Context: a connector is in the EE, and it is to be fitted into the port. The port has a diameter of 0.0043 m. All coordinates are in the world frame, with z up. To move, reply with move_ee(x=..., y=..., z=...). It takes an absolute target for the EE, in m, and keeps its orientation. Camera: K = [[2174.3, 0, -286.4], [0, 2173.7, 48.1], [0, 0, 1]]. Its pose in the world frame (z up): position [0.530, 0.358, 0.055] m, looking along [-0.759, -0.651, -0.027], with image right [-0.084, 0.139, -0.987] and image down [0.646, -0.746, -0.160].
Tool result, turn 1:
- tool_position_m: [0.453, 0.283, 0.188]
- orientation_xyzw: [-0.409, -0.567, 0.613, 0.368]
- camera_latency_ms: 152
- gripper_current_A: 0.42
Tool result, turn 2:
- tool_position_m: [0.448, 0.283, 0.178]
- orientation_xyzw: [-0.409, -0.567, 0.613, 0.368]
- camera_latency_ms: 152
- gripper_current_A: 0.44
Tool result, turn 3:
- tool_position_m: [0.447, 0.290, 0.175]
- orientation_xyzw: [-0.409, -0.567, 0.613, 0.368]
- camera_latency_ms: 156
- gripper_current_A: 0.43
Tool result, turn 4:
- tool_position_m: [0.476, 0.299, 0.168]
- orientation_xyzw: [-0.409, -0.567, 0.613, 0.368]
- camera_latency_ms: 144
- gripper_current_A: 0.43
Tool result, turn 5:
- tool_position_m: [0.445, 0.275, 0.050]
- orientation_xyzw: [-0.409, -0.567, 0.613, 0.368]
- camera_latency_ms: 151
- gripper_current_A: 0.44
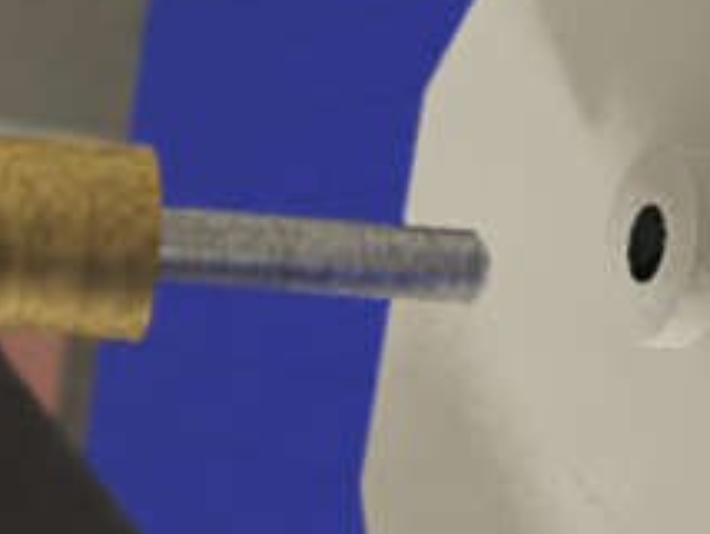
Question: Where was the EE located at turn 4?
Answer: [0.476, 0.299, 0.168]

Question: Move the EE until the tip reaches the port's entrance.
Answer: move_ee(x=0.444, y=0.277, z=0.042)
